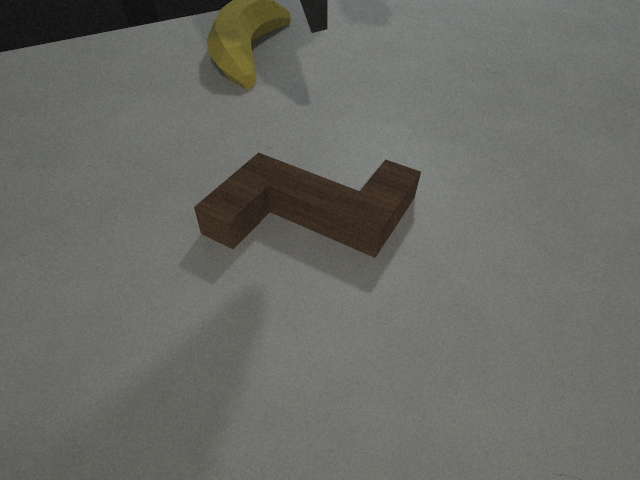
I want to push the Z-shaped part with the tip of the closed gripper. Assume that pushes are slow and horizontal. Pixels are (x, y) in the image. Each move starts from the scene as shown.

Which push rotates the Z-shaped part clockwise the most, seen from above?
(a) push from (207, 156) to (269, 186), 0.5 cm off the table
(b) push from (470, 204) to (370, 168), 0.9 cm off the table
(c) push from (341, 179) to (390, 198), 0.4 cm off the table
(c)

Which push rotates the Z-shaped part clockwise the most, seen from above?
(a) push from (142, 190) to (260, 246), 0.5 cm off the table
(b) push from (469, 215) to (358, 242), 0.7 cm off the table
(b)

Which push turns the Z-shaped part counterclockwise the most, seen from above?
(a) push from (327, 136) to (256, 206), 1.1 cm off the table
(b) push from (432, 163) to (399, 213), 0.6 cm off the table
(a)
